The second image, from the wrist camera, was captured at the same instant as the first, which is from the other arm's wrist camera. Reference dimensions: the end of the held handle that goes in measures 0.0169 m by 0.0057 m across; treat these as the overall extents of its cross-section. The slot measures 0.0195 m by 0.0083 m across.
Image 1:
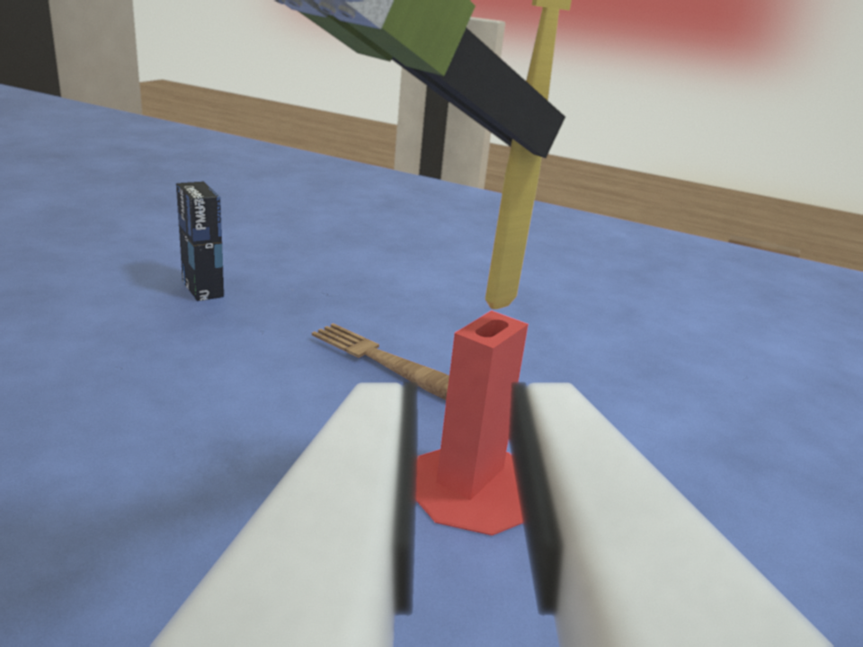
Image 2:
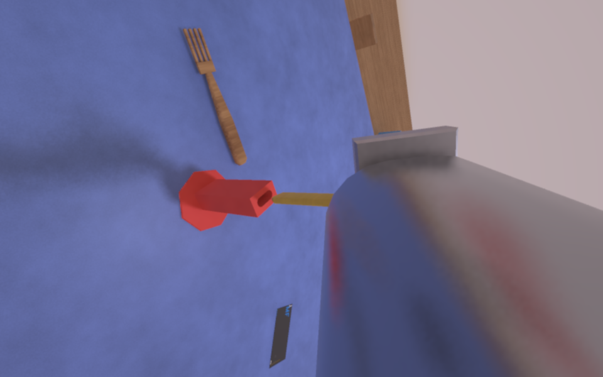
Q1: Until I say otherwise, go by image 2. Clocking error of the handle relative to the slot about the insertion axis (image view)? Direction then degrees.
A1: CW 13 deg
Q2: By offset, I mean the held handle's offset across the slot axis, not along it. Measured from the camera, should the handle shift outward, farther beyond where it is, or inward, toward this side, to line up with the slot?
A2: Inward
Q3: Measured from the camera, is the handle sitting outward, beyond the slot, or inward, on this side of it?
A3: Outward
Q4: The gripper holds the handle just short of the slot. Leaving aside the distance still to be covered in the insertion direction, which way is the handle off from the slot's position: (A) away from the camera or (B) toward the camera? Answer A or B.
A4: A
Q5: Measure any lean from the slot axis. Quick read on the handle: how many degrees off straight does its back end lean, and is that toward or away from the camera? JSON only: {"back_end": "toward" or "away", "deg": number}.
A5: {"back_end": "away", "deg": 2}
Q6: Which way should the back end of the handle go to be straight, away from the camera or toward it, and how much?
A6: Toward the camera, 2 degrees.
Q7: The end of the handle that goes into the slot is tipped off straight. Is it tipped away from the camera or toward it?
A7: toward
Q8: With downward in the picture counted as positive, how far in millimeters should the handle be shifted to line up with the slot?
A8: +1.3 mm
